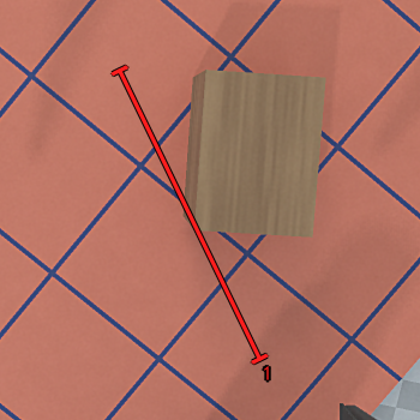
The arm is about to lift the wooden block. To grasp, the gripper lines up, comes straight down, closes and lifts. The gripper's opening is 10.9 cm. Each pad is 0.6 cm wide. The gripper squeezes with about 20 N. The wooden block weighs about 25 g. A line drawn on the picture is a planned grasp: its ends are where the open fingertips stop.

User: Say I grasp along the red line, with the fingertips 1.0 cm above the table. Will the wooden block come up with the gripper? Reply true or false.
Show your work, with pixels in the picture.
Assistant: Open fingertips: (119, 70) and (259, 358)
Way in: clear.
The fingers overlap it by 1.3 cm from their tips.
They meet a corner or a slope.
That's too steep for friction to hold.
Answer: false
